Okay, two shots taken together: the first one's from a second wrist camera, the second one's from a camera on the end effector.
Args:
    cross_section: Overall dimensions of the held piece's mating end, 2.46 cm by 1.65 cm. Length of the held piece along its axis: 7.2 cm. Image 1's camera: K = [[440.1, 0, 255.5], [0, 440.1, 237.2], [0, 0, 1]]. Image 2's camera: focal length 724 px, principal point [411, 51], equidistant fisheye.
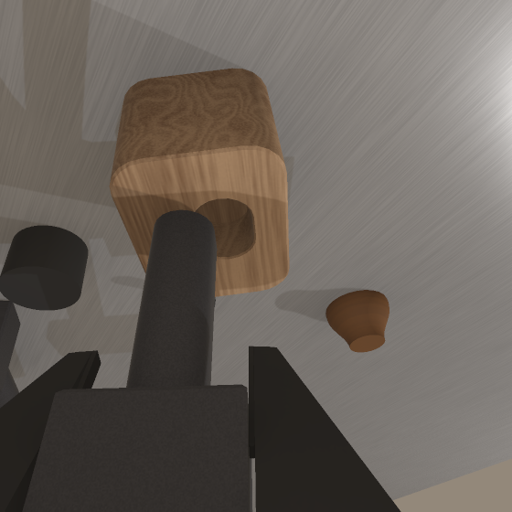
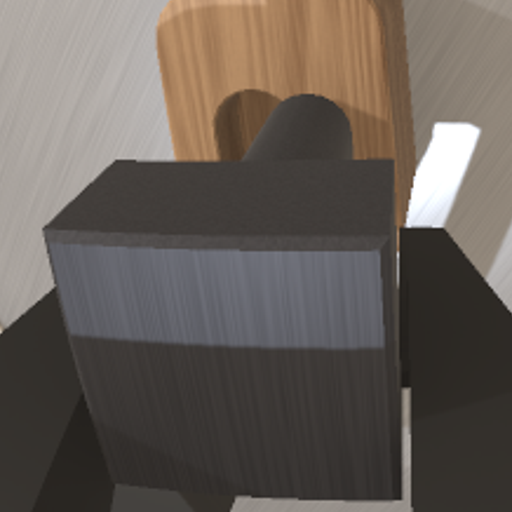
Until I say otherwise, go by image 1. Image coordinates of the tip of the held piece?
[186, 237]
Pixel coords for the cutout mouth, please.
[224, 231]
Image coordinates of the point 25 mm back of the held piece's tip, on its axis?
[178, 313]
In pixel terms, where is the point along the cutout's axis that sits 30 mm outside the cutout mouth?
[232, 322]
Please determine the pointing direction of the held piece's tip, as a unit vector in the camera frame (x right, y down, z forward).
[-0.02, -0.76, 0.65]
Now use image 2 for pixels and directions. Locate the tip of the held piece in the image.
[310, 153]
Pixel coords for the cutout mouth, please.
[258, 152]
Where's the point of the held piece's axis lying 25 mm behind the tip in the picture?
[291, 206]
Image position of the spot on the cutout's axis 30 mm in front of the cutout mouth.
[207, 217]
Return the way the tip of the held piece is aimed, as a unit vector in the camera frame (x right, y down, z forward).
[-0.01, -0.20, 0.98]
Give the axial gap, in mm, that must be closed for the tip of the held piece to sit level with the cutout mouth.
0.8 mm
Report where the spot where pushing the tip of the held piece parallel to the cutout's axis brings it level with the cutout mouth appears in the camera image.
[311, 152]
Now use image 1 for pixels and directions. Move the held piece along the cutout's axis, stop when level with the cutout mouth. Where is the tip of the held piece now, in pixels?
[186, 235]
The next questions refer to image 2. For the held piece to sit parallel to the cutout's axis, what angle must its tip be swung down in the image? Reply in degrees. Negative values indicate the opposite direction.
-1
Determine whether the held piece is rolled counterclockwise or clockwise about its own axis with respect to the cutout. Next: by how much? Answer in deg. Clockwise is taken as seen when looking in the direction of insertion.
3° clockwise
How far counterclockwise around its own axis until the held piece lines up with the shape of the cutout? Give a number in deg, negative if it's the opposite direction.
3
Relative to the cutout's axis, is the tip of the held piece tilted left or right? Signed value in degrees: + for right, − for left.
-5
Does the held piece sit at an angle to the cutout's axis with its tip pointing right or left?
Left
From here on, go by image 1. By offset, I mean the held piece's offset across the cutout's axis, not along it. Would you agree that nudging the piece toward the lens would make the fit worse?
No
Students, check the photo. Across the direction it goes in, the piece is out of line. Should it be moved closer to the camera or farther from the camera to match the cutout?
Closer
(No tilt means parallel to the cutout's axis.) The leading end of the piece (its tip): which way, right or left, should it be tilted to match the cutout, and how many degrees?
Left, 5°
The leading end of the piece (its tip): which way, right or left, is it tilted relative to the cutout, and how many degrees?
Right, 5°
